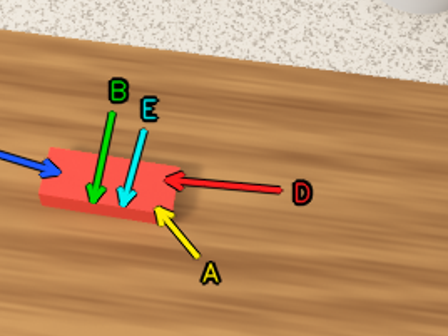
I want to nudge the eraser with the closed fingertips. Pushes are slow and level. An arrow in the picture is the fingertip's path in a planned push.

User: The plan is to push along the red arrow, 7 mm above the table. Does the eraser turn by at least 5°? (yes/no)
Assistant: no
